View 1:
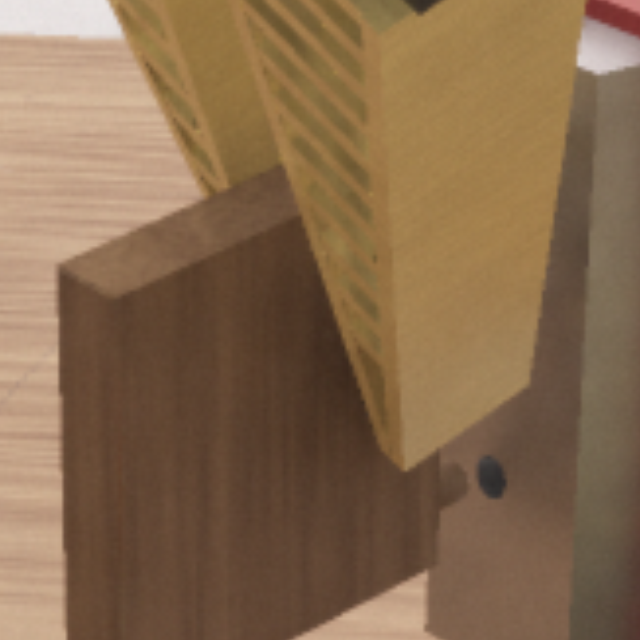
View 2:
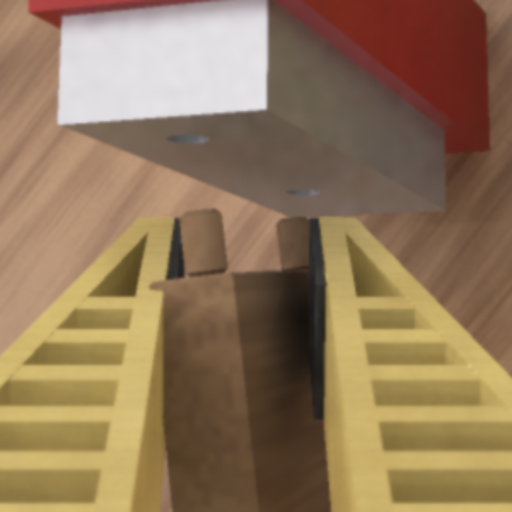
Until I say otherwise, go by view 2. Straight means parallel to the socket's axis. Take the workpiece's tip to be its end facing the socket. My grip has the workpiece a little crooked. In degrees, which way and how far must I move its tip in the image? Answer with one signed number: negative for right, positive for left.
-7°
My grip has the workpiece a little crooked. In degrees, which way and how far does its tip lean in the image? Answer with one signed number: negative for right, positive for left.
7°
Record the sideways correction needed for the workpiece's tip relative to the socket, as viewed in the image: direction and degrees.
Right, 7°
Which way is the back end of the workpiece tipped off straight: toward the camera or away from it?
The back end is tipped away from the camera.
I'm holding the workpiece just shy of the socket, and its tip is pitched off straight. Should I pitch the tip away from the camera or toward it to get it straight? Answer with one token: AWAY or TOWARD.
AWAY
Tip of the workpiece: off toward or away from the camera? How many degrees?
Toward, 5°
